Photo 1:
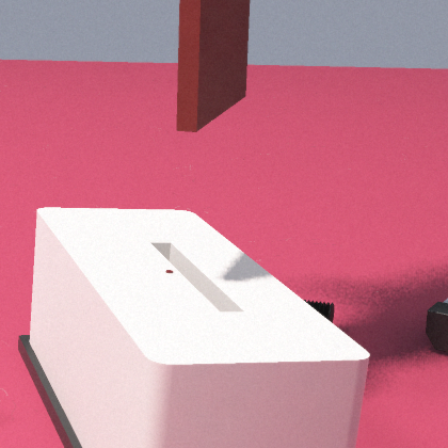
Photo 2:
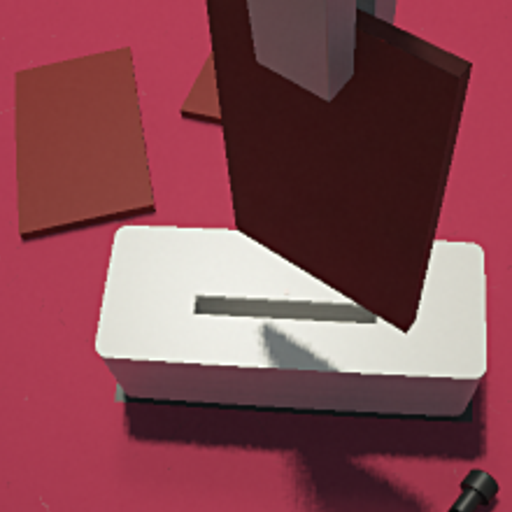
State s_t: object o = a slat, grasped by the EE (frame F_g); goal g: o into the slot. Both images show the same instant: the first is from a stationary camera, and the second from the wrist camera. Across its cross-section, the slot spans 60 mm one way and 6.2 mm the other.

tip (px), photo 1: x=214, y=112
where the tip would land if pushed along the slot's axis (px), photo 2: x=322, y=327
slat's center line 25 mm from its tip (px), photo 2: x=324, y=225
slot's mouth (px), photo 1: x=193, y=272
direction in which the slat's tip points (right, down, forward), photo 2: [-0.01, 0.48, 0.88]
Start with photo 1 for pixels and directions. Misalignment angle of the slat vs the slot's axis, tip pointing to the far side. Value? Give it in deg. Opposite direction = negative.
1
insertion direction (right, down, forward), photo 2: [-0.01, 0.41, 0.91]
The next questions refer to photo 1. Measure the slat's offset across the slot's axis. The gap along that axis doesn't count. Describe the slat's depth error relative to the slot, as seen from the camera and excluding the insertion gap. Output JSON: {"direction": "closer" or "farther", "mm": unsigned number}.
{"direction": "farther", "mm": 13.9}
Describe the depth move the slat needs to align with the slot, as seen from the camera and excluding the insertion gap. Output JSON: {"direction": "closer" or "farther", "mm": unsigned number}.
{"direction": "closer", "mm": 13.9}
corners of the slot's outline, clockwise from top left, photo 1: x=149, y=240, x=171, y=240, x=246, y=310, x=221, y=311
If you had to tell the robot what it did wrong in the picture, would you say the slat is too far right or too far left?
I'd say it's too far right.
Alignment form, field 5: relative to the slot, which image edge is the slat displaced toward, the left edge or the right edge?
Right edge
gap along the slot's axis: 38.9 mm
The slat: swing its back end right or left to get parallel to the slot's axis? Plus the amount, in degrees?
4° right
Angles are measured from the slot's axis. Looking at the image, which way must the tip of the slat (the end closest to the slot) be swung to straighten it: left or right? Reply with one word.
left
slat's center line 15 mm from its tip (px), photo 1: x=216, y=52
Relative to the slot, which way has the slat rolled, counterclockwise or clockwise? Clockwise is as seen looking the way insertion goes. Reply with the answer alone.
clockwise
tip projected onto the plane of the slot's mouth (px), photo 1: x=199, y=258
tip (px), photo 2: x=323, y=274
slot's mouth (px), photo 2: x=285, y=309
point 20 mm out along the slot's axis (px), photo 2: x=282, y=283
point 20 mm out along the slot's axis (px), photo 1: x=201, y=195
